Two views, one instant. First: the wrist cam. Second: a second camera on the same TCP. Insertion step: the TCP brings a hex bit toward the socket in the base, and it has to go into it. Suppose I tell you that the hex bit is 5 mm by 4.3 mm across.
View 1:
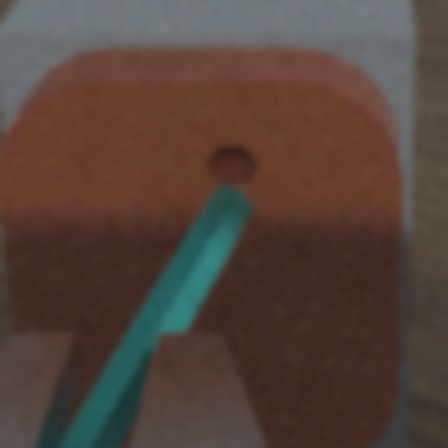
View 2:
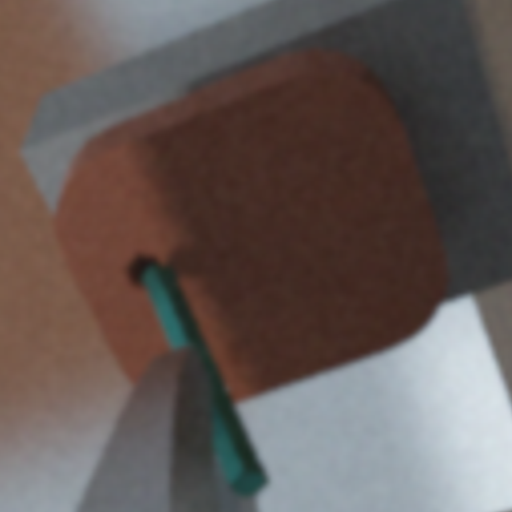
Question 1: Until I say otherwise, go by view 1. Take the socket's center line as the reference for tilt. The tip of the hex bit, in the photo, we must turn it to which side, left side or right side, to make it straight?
left
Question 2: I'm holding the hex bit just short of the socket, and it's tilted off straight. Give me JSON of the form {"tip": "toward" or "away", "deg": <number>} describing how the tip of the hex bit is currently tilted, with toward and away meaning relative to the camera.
{"tip": "toward", "deg": 15}
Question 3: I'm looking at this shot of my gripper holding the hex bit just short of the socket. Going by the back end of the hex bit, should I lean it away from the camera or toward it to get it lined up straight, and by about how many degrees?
Toward the camera, 15°
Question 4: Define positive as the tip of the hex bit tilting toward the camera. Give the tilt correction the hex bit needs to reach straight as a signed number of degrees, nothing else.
-15
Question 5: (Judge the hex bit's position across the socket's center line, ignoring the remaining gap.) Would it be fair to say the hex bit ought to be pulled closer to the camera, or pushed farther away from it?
pulled
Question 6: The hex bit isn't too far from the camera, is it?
Yes, it is.
